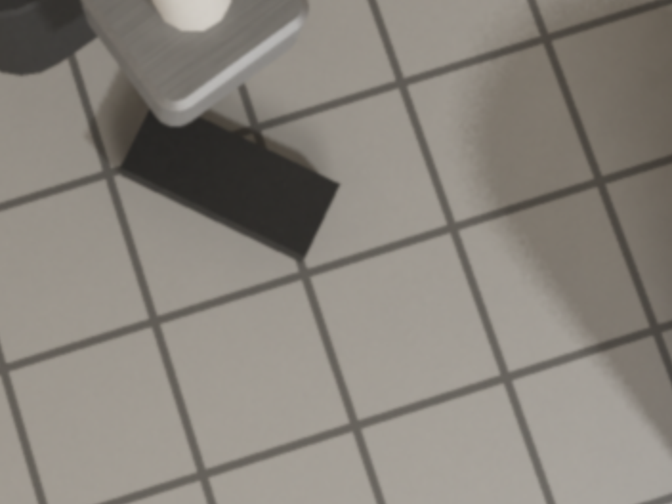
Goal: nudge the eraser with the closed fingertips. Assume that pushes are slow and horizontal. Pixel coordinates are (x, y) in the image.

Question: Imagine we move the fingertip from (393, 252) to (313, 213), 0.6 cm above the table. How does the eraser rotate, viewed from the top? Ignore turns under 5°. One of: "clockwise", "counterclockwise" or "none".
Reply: none
